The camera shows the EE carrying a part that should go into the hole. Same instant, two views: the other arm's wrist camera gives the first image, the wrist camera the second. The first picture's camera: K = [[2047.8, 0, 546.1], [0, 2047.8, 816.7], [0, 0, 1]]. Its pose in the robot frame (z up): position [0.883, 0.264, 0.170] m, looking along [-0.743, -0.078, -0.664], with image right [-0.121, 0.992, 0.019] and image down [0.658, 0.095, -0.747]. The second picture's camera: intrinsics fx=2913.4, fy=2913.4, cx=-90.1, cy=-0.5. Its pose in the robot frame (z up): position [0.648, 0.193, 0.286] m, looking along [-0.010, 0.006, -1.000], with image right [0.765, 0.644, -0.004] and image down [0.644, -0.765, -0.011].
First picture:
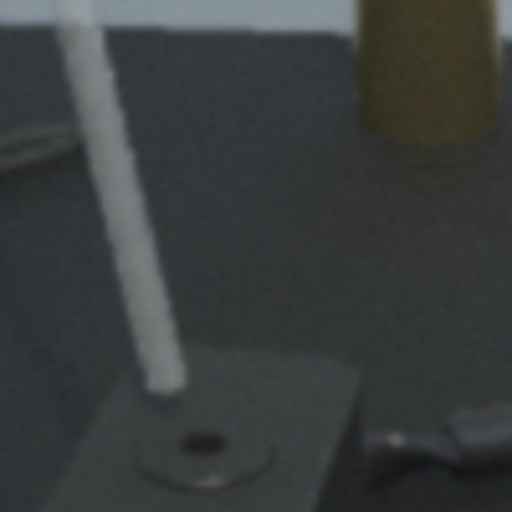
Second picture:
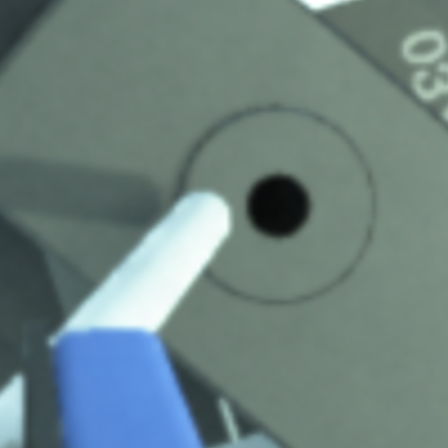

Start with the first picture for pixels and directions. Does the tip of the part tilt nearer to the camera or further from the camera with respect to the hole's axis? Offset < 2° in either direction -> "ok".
nearer
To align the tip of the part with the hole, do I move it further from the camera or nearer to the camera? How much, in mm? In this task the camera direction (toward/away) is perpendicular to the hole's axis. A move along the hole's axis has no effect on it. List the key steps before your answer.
Tip at [168, 384], hole at [203, 444]
Gap along the axis ≈ 4.8 mm
Pushed straight in, it lands at [172, 420]
Its miss has a component of 26.3 px further from the camera
Scale that way ≈ 4.4 px/mm
Offset = 26.3 / 4.4 = 6.0 mm
Final answer: nearer, 6.0 mm
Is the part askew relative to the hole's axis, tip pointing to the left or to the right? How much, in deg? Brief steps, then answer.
Tip at [168, 384]
30 mm back along its center line: [103, 128]
If it were straight, that would be at [139, 138]
The difference has a component of 35.0 px to the left
At about 9.31 px/mm, that's 35.0 / 9.31 = 3.8 mm
Its tail end leans asin(3.8 / 30) = 7° that way, so its tip points to the right
Final answer: right, 7°
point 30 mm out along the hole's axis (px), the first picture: [178, 202]
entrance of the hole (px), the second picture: [277, 206]
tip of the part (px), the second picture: [202, 219]
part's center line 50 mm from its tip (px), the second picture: [126, 310]
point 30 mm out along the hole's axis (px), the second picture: [327, 230]
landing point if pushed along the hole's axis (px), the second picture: [196, 215]
